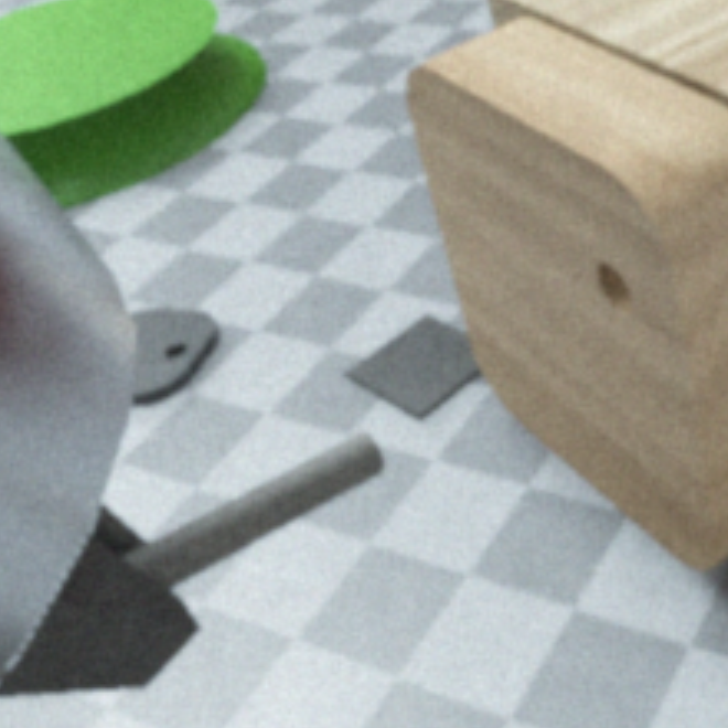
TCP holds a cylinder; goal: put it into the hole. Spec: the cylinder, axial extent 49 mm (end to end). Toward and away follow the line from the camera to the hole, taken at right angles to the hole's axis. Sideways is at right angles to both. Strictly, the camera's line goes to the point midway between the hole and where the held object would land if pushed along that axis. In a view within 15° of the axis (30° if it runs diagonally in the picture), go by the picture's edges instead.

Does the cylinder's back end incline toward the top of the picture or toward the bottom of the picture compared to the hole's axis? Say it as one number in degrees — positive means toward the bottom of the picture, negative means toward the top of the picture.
-3

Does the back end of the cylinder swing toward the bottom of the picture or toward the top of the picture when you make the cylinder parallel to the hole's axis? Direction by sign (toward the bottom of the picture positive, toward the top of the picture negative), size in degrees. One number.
3

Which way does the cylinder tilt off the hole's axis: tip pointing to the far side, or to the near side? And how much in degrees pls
Far side, 3°

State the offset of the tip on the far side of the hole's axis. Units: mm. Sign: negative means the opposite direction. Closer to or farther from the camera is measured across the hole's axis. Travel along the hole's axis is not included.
1.1

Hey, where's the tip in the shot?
(374, 450)

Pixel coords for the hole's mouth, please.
(614, 287)

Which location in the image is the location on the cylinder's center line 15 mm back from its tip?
(234, 526)

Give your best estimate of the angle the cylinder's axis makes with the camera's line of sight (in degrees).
75°

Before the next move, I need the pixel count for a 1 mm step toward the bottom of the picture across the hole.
8.8

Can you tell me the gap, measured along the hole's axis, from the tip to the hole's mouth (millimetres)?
31.8 mm

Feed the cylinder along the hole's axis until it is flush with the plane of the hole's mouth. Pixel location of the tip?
(617, 301)

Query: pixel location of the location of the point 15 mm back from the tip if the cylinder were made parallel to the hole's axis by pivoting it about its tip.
(237, 535)
